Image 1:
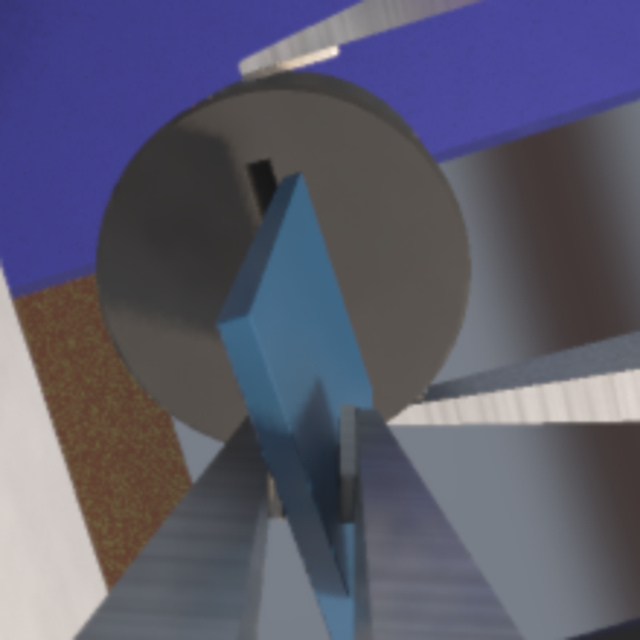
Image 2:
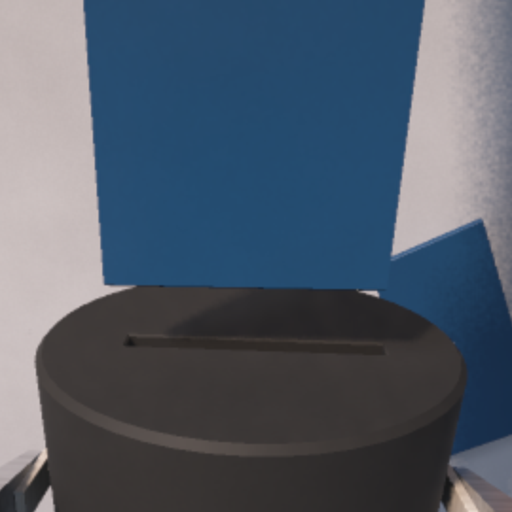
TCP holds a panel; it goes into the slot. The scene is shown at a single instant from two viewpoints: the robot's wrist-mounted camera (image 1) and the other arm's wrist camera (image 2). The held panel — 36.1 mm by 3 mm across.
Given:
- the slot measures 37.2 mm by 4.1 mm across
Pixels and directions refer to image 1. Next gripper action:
Roll the panel 2° clockwise, as seen from its tail end. Shift the panel 6.5 mm left. Then push it straight in.

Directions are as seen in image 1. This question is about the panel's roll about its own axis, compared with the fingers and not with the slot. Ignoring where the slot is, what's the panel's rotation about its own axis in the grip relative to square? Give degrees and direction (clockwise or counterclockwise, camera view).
21° counterclockwise

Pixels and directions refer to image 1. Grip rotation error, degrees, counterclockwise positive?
+21°
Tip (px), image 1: (328, 287)
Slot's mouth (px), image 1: (289, 272)
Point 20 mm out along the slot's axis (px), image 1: (284, 302)
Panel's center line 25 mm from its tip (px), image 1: (323, 332)
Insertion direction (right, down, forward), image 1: [0.06, -0.33, 0.94]
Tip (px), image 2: (245, 285)
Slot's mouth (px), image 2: (255, 344)
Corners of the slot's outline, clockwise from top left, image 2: (129, 334), (382, 343), (386, 354), (125, 345)
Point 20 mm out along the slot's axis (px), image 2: (261, 201)
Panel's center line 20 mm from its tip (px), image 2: (250, 115)
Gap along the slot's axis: 10.8 mm
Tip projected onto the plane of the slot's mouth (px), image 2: (242, 361)
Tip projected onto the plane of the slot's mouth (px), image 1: (329, 272)

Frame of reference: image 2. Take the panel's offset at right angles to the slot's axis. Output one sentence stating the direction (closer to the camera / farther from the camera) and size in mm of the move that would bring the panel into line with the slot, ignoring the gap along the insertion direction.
Move it 6.2 mm farther from the camera.

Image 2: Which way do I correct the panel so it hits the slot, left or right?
right

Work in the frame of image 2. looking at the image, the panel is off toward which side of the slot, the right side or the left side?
the left side
